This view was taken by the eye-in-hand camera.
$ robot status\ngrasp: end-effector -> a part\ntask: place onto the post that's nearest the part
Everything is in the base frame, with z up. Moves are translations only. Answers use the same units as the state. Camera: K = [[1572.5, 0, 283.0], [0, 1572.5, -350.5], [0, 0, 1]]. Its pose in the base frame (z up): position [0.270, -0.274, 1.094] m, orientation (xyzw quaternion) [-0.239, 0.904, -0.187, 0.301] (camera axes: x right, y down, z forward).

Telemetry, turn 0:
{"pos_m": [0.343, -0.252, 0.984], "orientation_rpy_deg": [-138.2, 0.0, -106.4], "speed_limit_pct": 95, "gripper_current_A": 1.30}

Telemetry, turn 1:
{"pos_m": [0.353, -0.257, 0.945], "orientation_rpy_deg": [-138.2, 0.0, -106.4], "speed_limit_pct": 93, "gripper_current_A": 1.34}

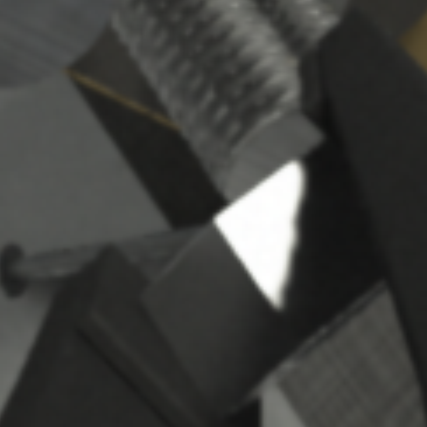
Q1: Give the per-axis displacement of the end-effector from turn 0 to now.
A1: [0.010, -0.005, -0.039]
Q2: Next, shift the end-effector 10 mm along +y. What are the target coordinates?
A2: [0.353, -0.247, 0.945]
